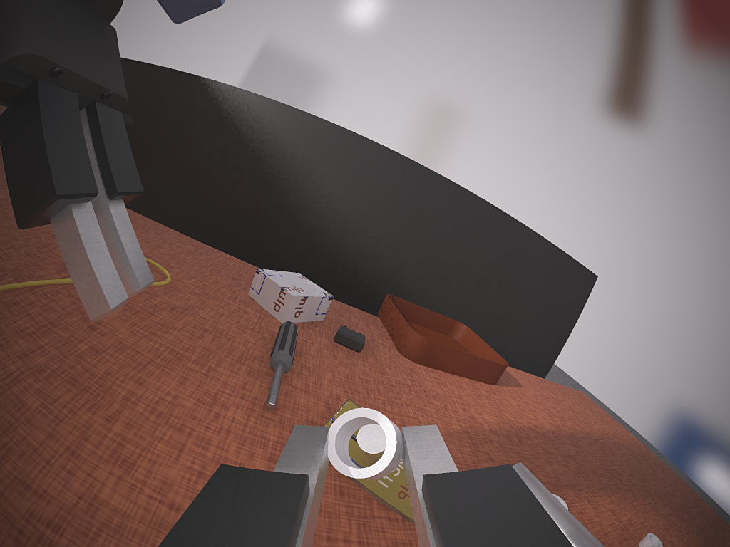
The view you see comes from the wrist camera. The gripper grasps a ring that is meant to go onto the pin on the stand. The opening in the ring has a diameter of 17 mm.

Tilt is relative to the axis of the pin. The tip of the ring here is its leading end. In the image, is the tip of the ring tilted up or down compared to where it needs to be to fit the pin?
up
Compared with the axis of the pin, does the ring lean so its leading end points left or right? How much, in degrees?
right, 15 degrees
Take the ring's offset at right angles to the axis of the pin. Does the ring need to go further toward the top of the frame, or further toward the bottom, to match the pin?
Further toward the top
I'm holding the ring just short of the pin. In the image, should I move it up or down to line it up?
up
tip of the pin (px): (373, 437)
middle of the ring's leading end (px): (371, 447)
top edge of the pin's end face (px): (373, 422)
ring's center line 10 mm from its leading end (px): (361, 443)
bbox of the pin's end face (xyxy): [356, 422, 390, 453]
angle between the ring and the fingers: 42 degrees
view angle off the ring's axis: 19 degrees
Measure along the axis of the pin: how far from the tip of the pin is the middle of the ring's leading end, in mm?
Unclear when looking along the axis: probably 29 to 44 mm. A side view would help.
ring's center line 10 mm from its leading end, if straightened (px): (370, 441)
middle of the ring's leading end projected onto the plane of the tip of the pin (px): (373, 460)
